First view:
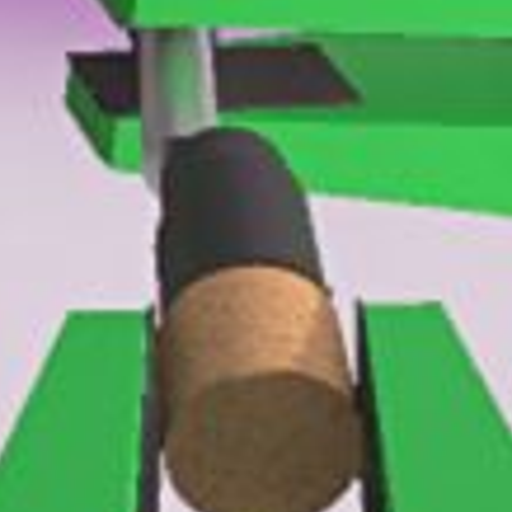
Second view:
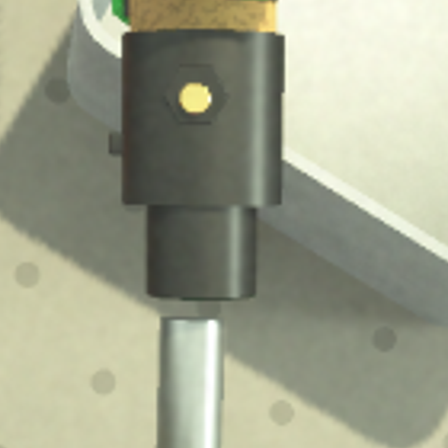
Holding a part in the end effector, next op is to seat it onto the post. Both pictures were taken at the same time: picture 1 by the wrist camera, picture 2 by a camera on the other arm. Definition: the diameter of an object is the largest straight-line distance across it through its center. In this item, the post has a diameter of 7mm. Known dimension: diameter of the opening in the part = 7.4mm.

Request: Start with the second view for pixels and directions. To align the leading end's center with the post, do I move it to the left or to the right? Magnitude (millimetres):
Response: 1 mm left

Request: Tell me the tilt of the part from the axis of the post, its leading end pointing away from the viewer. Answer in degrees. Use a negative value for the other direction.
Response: 2

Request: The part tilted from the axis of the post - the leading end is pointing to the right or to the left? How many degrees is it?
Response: 1° right
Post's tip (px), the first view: [182, 170]
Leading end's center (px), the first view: [223, 181]
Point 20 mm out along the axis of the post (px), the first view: [190, 286]
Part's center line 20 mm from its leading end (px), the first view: [242, 305]
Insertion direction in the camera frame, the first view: [-0.06, -0.48, 0.88]
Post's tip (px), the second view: [192, 318]
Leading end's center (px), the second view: [201, 296]
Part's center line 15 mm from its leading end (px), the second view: [202, 147]
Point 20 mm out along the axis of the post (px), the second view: [198, 124]
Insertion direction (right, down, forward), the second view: [-0.03, 0.99, 0.15]
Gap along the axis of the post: 3 mm
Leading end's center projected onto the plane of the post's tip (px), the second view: [200, 321]
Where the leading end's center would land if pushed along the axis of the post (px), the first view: [222, 167]
